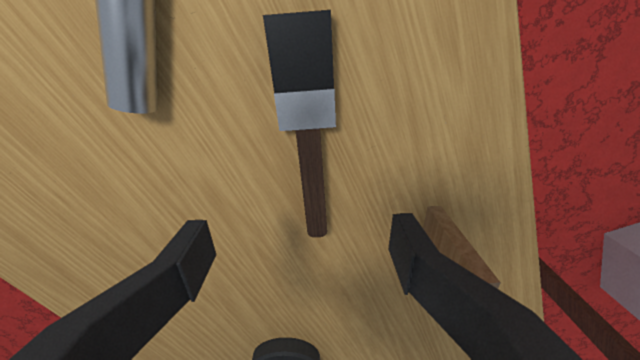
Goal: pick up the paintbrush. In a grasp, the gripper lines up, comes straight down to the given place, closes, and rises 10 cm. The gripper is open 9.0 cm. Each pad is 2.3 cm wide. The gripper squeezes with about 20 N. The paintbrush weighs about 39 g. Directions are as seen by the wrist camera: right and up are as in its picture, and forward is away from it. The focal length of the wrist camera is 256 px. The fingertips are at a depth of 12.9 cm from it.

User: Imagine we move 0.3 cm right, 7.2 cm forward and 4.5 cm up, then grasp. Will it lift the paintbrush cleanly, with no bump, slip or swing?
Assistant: Yes

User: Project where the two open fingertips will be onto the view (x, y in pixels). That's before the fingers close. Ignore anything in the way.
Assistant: (254, 160) and (368, 156)

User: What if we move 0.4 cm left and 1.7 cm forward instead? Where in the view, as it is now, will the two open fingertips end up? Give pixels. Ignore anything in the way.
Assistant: (217, 230) and (375, 225)

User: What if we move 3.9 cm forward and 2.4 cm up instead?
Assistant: (237, 188) and (373, 184)
